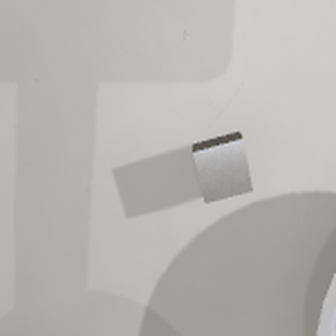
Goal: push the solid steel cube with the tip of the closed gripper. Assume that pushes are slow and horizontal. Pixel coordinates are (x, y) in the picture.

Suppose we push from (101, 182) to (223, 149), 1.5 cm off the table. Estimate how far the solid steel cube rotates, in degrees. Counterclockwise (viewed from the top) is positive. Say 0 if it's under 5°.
-44

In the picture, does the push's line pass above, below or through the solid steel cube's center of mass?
Above it

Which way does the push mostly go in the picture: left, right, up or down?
right
